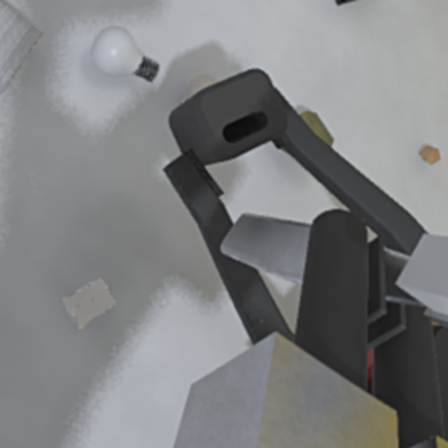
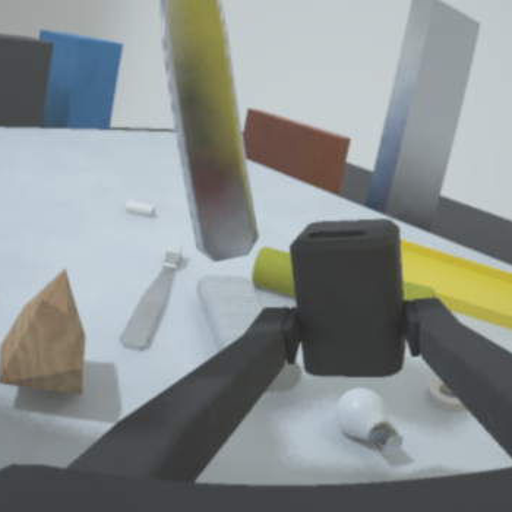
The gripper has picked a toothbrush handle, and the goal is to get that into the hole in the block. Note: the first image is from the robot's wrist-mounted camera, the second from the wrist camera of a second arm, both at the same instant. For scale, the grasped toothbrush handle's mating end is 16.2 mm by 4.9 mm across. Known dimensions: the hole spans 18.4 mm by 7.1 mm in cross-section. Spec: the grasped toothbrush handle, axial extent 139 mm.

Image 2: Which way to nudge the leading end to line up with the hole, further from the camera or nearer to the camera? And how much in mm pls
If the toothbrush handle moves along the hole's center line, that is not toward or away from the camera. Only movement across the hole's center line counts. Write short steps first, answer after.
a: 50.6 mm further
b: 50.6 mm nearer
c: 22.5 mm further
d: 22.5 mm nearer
Image 2: leading end at (230, 257), hole at (337, 233)
Image 1: leading end at (233, 232), hole at (245, 126)
Let g be the gap along the axis, d the offset away from image 2's camera, and s the offset to the right in image 2
s ≈ -29.9 mm
In image 2 it looks -3.6 mm out along the axis: 0.96 g + 0.27 d + 0.03 s = -3.6
In image 1 it looks 32.0 mm across the axis (down is positive): -0.93 d - 0.37 s = 32.0
Solving: g = 3.5 mm, d = -22.5 mm
Final answer: c
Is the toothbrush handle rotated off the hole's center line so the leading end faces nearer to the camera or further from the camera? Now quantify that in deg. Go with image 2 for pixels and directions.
further, 1 deg
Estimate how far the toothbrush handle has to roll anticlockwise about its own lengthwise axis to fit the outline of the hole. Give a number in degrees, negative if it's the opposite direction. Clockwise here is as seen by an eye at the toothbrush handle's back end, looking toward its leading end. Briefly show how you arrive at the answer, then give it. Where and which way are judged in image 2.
Across its leading end, its midline runs from (211, 260) to (249, 253)
Matched to the hole, that would run from (213, 257) to (248, 256)
So it's rolled about 28° anticlockwise
Final answer: -28
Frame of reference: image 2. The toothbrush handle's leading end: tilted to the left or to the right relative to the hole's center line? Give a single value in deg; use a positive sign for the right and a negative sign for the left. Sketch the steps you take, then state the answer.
Leading end at (230, 257)
50 mm back along its center line: (198, 59)
If it were straight, that would be at (207, 58)
The difference has a component of 8.8 px to the left
At about 4.07 px/mm, that's 8.8 / 4.07 = 2.2 mm
Its back end leans asin(2.2 / 50) = 3° that way, so its leading end points to the right
Final answer: +3
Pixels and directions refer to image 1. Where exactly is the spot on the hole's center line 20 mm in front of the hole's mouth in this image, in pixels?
(266, 118)
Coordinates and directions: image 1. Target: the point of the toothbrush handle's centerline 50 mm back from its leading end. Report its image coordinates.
(291, 249)
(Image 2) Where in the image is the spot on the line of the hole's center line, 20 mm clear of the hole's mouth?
(331, 167)
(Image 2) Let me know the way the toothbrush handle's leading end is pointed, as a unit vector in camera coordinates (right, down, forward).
[0.13, 0.98, 0.18]
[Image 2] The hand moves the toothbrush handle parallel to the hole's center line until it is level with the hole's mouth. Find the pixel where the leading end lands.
(232, 269)
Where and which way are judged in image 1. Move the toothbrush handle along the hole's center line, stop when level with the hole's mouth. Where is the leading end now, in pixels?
(230, 232)
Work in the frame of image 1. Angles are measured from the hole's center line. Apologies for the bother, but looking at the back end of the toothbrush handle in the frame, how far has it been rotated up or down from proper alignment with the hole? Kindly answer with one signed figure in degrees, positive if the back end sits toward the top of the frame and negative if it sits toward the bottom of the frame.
-3°
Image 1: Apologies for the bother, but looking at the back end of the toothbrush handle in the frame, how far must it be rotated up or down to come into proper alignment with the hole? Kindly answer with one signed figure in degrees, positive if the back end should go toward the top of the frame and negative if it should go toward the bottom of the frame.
+3°
